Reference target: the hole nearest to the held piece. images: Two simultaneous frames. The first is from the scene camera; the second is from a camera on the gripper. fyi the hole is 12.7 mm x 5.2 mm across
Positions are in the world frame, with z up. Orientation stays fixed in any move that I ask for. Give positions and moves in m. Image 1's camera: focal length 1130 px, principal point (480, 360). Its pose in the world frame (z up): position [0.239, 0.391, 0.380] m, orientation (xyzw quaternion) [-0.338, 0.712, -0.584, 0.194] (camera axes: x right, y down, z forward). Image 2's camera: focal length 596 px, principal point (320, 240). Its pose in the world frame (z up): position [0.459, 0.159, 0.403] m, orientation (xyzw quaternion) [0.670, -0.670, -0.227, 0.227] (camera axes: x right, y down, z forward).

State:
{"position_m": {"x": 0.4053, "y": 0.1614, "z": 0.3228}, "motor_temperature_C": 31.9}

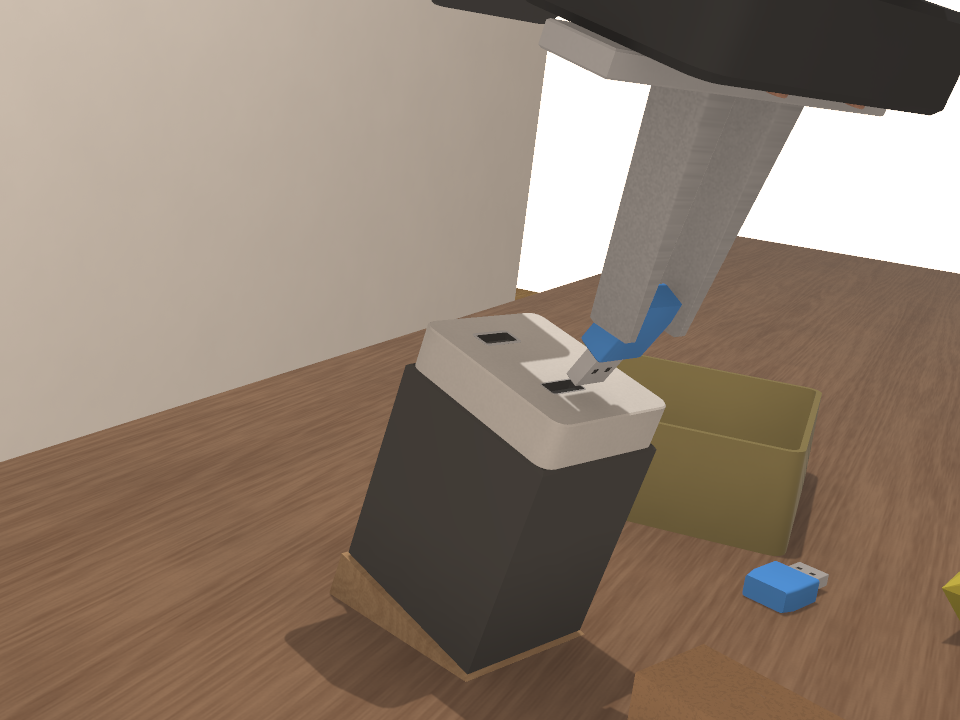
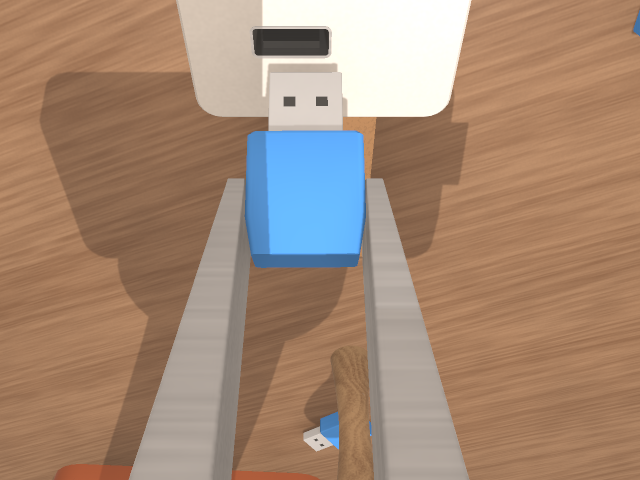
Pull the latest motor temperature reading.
31.9 C
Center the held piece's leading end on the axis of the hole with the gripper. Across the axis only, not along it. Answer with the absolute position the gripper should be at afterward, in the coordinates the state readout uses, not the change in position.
{"x": 0.4091, "y": 0.1639, "z": 0.3238}
